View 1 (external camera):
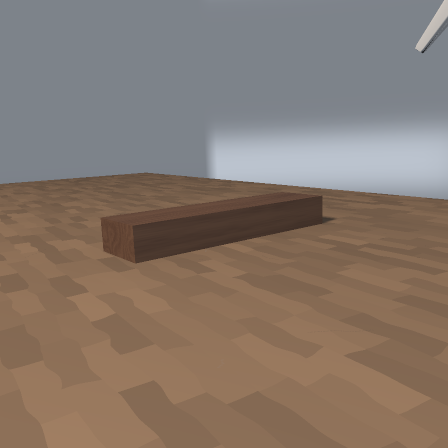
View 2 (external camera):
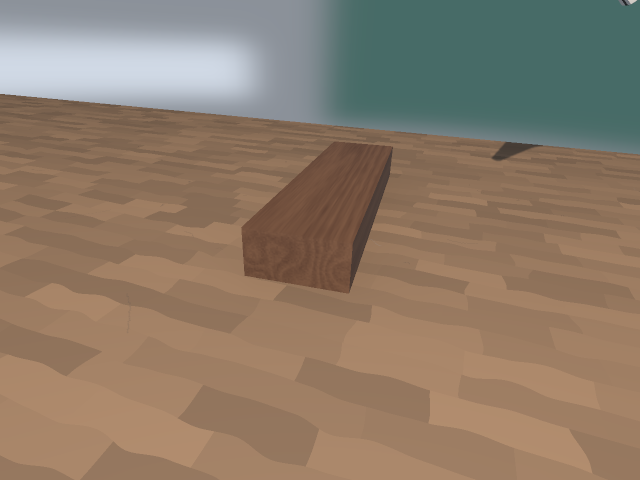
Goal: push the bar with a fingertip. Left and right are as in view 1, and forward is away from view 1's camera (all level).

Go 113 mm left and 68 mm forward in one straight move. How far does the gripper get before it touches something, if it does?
All the way
